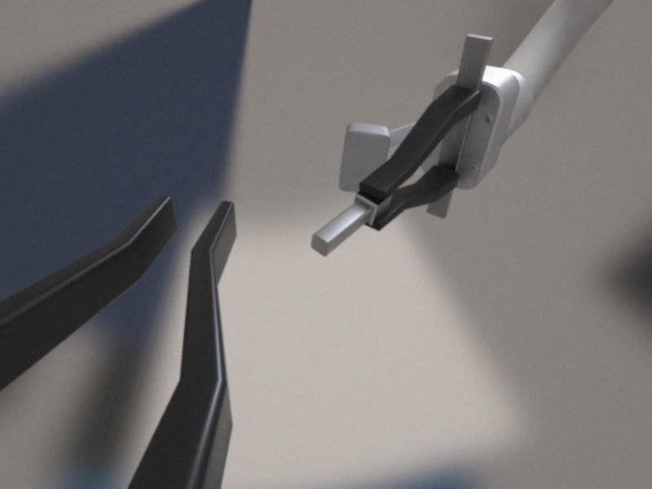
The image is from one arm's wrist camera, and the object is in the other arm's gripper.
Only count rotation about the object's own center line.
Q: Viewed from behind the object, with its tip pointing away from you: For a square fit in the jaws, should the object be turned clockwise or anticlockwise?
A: clockwise
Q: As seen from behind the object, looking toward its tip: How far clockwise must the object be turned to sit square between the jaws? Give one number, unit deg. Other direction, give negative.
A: 9.2
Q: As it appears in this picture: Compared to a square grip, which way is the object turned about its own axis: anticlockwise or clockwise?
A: clockwise
